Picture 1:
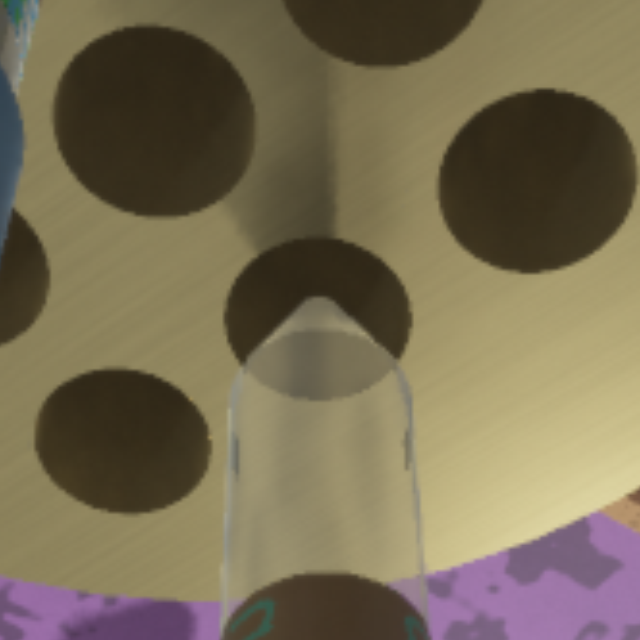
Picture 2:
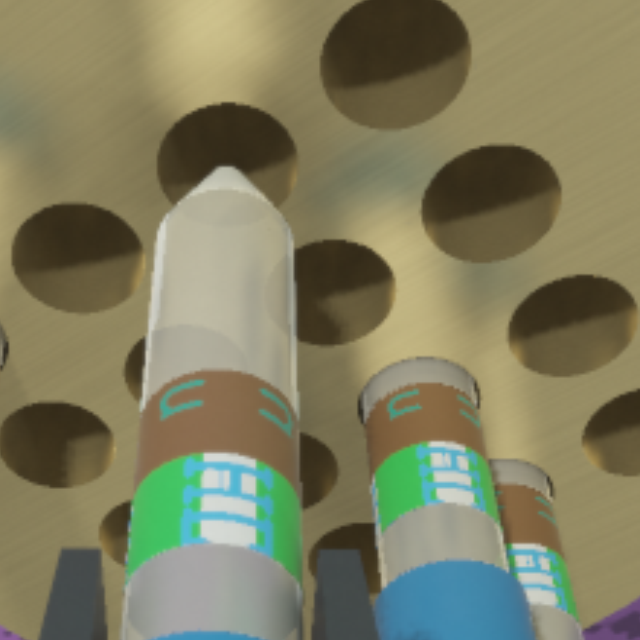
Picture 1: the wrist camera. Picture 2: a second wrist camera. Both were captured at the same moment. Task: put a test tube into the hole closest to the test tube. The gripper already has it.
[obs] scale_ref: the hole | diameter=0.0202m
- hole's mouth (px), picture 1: (318, 321)
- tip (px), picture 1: (318, 315)
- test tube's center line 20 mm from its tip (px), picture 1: (321, 427)
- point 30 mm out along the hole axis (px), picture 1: (314, 493)
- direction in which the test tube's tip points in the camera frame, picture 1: [-0.01, -0.73, 0.69]
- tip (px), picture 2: (226, 180)
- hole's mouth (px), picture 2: (227, 167)
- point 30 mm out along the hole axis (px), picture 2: (228, 297)
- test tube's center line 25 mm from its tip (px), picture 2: (223, 286)
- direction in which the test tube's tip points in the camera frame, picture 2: [0.03, -0.71, 0.70]
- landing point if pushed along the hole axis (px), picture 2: (226, 176)
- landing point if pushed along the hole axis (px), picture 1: (318, 310)

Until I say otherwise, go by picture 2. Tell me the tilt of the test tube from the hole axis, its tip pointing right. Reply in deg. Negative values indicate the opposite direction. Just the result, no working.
1

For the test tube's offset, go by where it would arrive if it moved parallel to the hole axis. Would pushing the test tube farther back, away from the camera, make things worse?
Yes

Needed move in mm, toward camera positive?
1.4 mm
